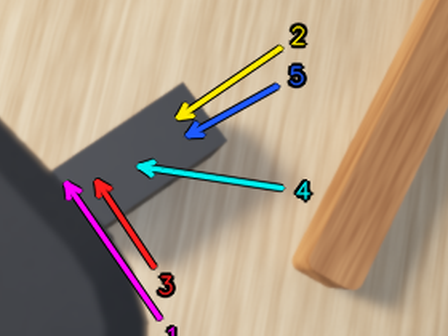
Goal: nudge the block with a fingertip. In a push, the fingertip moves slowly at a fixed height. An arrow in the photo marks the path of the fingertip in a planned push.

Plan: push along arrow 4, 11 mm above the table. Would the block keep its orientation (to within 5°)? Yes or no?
No
